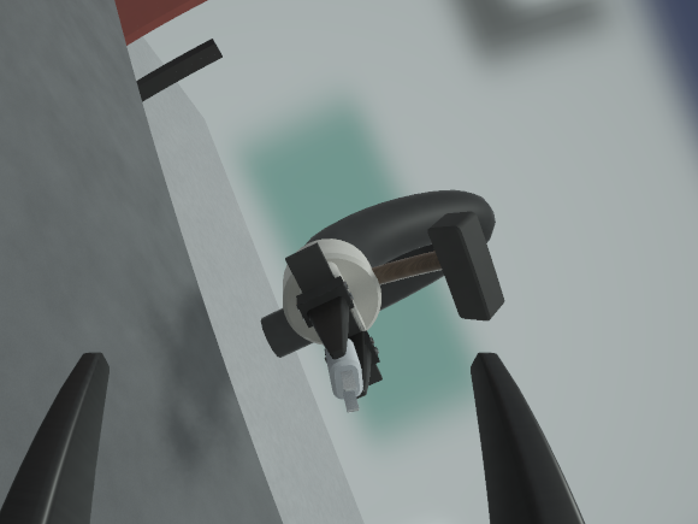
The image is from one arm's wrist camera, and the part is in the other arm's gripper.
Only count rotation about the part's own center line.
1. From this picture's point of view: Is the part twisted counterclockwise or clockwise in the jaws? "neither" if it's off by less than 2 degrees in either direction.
Clockwise
